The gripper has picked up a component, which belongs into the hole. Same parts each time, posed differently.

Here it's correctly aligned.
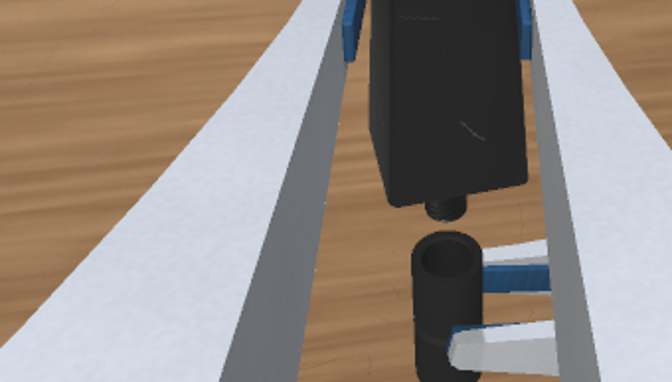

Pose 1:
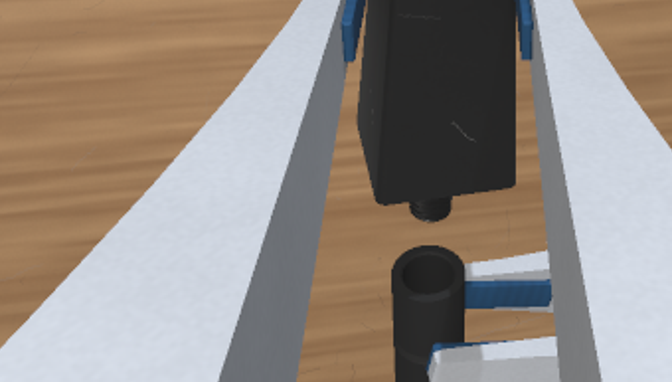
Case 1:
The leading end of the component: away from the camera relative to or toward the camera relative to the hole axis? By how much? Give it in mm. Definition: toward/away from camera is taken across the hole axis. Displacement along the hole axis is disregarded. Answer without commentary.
4 mm away

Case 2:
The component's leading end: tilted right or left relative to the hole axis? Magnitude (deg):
2° left

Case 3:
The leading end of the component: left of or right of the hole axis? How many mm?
1 mm right

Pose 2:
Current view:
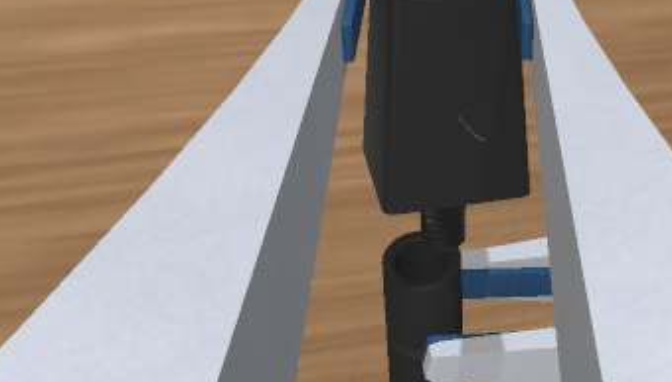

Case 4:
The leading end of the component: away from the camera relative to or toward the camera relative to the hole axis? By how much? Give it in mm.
2 mm away

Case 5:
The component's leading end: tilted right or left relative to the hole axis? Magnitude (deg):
1° left

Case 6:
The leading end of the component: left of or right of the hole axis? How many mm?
4 mm right

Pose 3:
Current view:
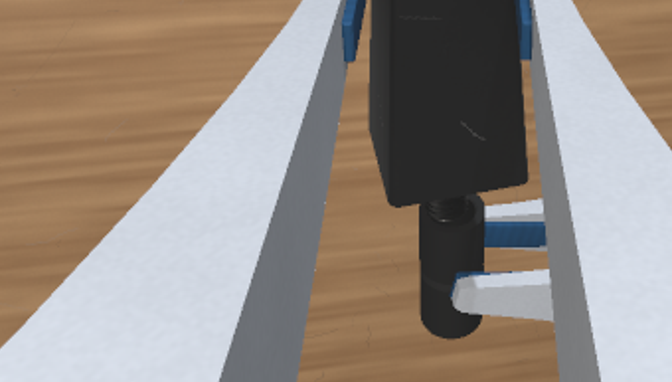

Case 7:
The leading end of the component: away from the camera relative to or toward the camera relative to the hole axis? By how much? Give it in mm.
15 mm toward

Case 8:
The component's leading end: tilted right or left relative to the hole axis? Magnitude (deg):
1° right

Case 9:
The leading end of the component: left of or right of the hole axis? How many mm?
1 mm left

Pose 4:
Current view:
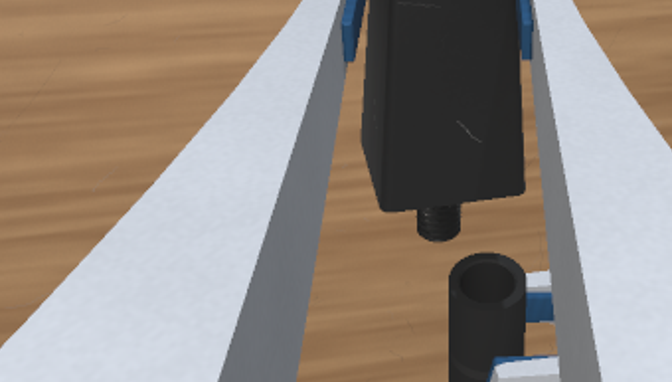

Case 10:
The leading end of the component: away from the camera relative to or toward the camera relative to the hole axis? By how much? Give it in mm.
5 mm away

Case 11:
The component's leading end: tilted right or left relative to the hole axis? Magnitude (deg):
1° left

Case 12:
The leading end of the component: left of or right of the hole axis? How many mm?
9 mm left

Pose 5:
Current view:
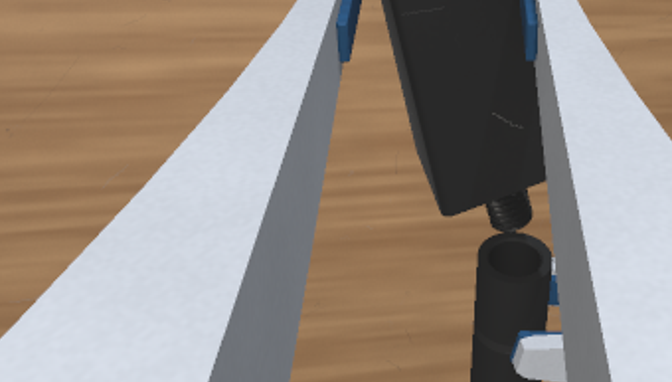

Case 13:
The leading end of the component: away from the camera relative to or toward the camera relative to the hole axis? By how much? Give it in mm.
1 mm toward

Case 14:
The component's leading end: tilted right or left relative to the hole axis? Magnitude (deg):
17° right

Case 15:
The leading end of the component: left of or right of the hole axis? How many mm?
1 mm left
